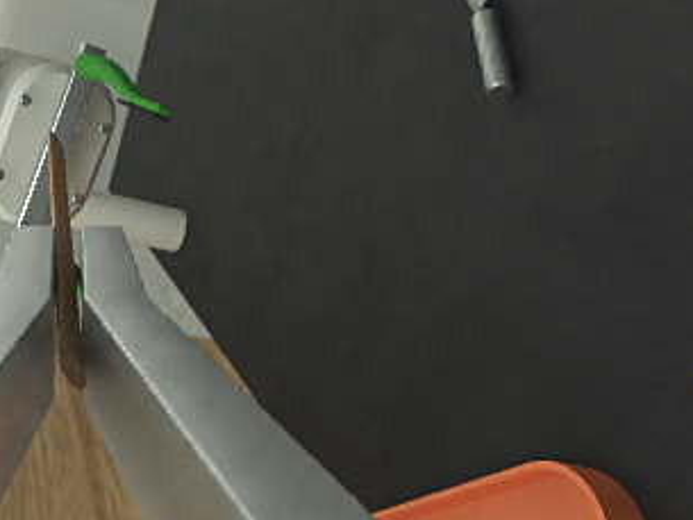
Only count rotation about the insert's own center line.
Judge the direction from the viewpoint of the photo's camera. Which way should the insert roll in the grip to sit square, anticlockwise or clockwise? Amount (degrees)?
23.6 degrees clockwise
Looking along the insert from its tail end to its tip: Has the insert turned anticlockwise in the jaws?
Yes
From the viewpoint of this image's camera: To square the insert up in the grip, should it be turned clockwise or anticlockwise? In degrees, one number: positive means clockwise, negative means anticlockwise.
23.6
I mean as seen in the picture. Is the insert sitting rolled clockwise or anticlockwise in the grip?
Anticlockwise
